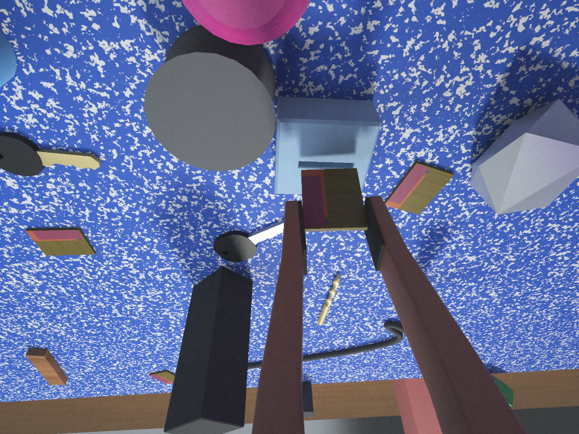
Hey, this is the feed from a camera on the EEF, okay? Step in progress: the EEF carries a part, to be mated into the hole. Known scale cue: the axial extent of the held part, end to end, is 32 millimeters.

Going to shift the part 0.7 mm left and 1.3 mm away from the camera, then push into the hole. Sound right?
No. Tilt the part's back end 2.4 deg right and 5.5 deg towards the camera, pivoting on its leading end. Turn it 5.6 deg clockwise, as seen from its back end. Then make that move, and guide it straight in.

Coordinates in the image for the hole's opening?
(326, 165)

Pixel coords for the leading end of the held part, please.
(328, 170)

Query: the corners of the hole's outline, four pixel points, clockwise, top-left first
(299, 161), (354, 163), (352, 168), (298, 167)

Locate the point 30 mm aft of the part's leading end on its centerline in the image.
(335, 225)

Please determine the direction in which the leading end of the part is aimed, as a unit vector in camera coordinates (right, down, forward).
[-0.01, -0.78, 0.63]

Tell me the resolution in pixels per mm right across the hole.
2.2

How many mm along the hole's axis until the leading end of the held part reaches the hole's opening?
5.5 mm

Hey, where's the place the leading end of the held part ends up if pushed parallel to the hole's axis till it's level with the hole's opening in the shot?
(327, 162)

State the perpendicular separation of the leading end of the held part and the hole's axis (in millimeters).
1.4 mm

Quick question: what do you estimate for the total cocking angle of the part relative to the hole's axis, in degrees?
6.0 deg
